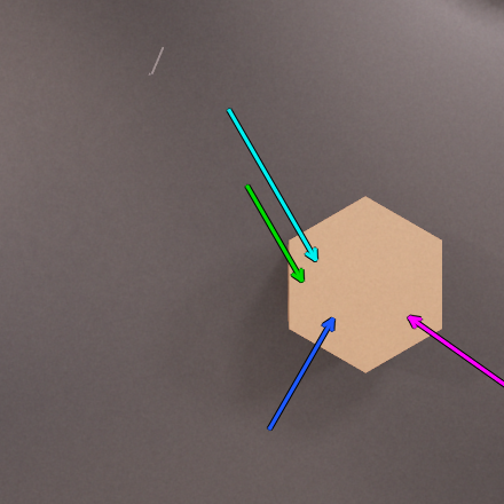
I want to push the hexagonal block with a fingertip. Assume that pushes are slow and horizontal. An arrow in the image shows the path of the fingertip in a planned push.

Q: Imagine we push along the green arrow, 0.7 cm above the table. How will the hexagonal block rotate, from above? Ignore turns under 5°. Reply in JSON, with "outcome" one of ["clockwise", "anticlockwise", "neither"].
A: {"outcome": "anticlockwise"}

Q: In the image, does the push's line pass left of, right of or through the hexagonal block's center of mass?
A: Left of it

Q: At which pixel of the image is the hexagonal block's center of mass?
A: (357, 283)

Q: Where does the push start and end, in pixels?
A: From (247, 186) to (301, 280)
